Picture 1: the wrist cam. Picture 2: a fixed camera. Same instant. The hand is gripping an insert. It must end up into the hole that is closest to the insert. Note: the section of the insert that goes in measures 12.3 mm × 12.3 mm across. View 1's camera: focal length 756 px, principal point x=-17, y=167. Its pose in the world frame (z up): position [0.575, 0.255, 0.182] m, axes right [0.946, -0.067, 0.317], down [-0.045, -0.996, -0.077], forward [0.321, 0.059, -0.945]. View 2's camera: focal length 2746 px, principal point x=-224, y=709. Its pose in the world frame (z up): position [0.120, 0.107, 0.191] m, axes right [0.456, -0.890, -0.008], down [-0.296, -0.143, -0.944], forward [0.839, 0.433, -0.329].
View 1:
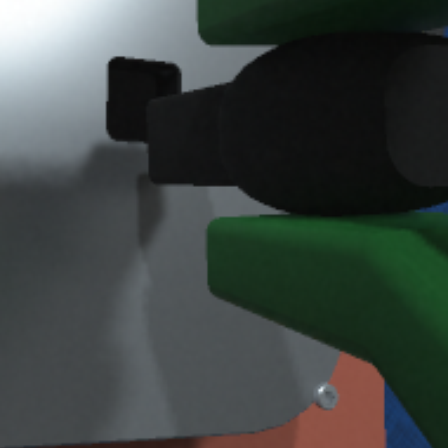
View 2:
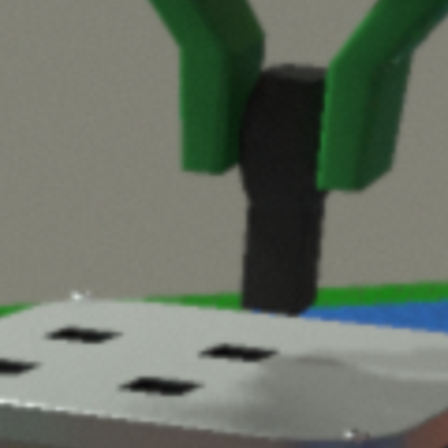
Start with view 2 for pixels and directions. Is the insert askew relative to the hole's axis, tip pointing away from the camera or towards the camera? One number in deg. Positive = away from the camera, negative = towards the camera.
6
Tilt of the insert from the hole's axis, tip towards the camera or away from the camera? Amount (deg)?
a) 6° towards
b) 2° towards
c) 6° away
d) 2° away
c
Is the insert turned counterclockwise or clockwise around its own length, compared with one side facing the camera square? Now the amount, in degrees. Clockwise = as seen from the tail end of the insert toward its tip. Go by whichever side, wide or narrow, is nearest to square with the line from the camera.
Hard to tell from this view: probably between 24° clockwise and 3° counterclockwise. A closer look or another angle would help.
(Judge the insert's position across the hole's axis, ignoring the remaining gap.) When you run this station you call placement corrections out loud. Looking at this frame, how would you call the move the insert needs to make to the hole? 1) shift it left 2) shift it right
1
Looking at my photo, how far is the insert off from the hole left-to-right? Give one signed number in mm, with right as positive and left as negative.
+7.1 mm
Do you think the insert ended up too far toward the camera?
Yes
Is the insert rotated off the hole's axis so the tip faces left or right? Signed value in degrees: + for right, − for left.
-2
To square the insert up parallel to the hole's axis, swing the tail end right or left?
Left
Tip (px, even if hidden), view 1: x=184, y=141
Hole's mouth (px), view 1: x=144, y=101
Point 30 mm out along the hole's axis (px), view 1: x=274, y=61
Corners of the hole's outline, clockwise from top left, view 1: x=109, y=57, x=179, y=65, x=179, y=143, x=108, y=138
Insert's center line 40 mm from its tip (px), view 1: x=398, y=120
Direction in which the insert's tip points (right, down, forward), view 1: [-0.24, 0.02, 0.97]
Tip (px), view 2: x=277, y=305
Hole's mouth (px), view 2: x=238, y=352
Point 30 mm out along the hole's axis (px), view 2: x=245, y=200
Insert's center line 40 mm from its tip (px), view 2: x=295, y=101
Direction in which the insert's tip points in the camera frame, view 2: [-0.01, 0.91, 0.42]
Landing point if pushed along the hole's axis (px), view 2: x=275, y=356
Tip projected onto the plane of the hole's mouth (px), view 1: x=148, y=148
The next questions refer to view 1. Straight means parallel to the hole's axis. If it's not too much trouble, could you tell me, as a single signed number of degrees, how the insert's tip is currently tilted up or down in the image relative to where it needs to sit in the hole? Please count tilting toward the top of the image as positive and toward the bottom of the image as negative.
+2°
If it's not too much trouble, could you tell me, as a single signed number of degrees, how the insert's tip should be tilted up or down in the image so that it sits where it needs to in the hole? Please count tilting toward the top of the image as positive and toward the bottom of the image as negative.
-2°
